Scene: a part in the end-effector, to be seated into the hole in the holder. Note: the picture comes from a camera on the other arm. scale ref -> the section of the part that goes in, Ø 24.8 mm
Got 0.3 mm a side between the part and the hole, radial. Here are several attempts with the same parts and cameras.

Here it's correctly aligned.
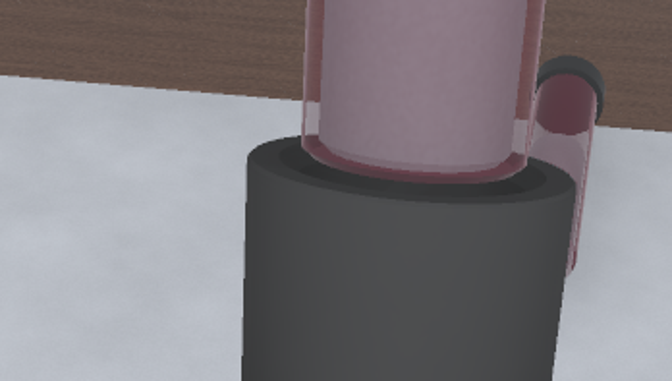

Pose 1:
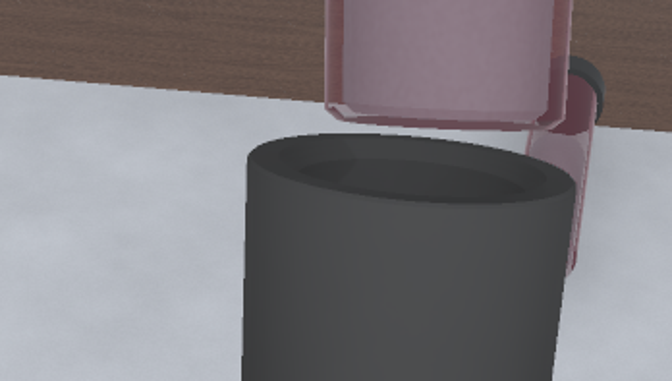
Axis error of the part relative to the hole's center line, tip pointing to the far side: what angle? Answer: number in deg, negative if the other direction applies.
-6

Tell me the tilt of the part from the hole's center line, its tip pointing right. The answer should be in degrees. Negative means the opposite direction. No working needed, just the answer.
+3
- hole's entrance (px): (413, 165)
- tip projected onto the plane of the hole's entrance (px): (439, 180)

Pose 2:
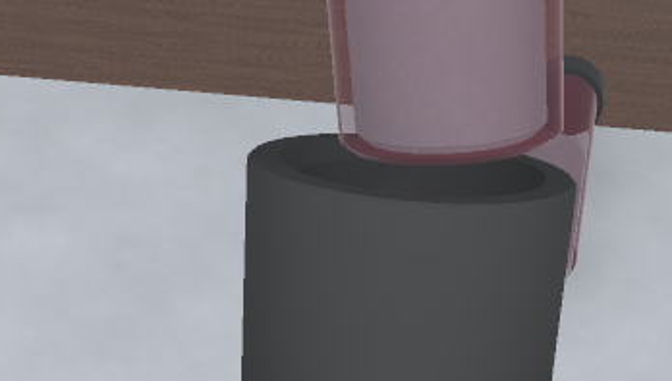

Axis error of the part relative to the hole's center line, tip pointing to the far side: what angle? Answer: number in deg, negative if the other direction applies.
+3

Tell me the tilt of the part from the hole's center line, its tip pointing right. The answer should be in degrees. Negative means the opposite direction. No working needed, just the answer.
+8
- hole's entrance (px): (413, 165)
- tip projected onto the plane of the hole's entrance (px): (449, 164)

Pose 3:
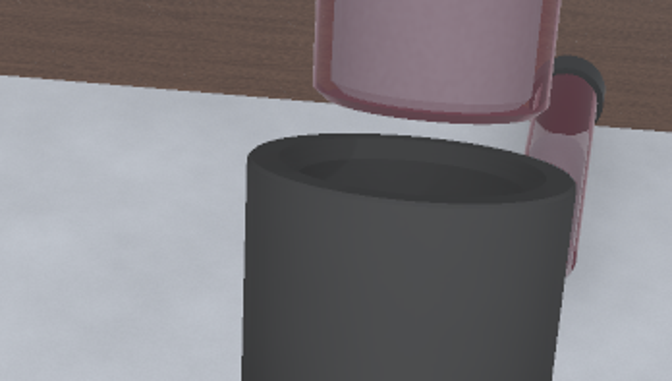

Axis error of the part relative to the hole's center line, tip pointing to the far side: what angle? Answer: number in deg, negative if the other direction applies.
0

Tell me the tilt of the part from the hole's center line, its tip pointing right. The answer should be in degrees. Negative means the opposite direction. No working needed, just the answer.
0
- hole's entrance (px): (413, 165)
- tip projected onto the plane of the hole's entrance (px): (424, 172)
